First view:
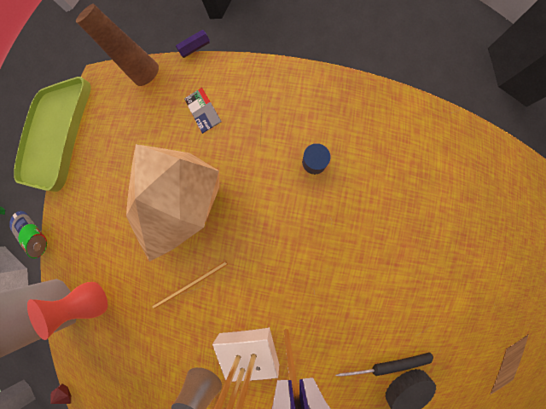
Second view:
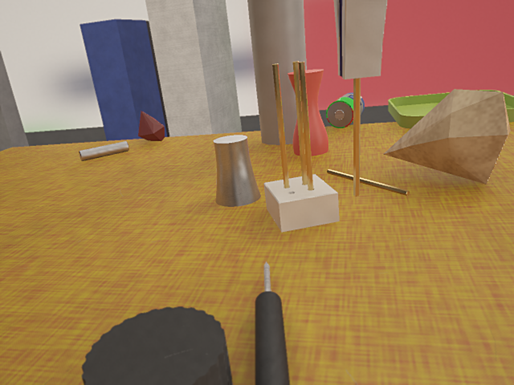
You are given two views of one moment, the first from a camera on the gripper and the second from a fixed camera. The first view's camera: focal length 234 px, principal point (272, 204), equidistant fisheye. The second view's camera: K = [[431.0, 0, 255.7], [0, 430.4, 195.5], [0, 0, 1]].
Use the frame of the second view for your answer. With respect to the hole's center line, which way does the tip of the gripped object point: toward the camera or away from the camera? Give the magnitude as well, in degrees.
4° away
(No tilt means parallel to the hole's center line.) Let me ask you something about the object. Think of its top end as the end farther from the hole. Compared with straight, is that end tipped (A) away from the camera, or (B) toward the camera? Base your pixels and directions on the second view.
B
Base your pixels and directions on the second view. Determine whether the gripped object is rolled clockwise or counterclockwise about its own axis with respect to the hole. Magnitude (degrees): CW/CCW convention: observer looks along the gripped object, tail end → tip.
Unclear from this view: somewhere between 43° clockwise and 3° counterclockwise. A closer look or another angle would help.
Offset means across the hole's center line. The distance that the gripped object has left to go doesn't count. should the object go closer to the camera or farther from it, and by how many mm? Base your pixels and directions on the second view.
farther from the camera, 15.9 mm
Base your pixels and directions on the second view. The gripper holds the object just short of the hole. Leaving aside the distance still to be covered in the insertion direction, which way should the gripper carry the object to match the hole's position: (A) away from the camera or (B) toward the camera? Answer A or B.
A
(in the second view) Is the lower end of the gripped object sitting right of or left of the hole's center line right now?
right
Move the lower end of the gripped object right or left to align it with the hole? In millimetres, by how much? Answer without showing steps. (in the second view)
37.6 mm left
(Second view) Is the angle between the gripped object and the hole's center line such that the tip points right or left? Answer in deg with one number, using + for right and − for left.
-2
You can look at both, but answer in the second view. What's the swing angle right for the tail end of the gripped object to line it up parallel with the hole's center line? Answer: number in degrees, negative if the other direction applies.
-2
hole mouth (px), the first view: (257, 368)
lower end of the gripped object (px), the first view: (286, 330)
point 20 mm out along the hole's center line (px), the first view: (253, 385)
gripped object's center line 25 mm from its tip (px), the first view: (288, 349)
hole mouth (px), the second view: (291, 192)
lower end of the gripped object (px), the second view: (356, 195)
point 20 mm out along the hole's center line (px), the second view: (288, 161)
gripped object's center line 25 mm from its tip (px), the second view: (356, 153)
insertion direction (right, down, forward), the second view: [0.11, 0.93, 0.34]
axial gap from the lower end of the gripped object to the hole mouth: 1.7 mm
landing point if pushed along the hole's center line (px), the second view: (356, 198)
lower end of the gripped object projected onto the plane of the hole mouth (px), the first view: (286, 329)
